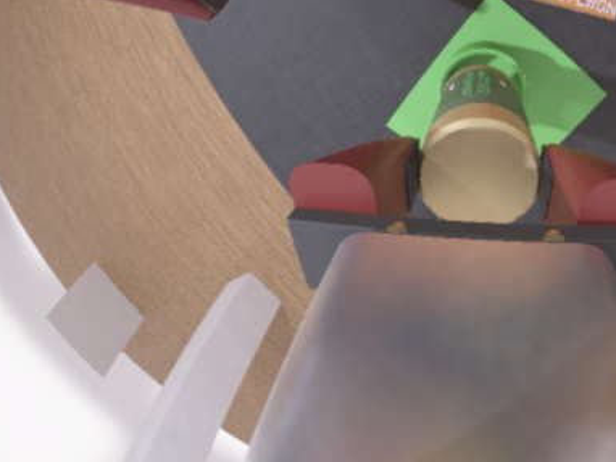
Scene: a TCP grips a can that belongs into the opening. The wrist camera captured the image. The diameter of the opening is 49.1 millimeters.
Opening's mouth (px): (483,93)
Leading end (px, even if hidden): (480,101)
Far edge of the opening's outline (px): (481,130)
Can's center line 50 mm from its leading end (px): (480,134)
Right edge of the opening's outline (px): (523,95)

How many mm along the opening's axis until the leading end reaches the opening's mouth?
Can't tell exactly at this size: roughly 9 to 32 mm. A closer look would help.
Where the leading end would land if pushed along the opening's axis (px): (481,94)
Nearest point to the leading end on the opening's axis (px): (483,100)

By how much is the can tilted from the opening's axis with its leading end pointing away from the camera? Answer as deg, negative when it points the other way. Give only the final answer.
0

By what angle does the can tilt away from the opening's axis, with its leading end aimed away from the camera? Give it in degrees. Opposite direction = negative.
0
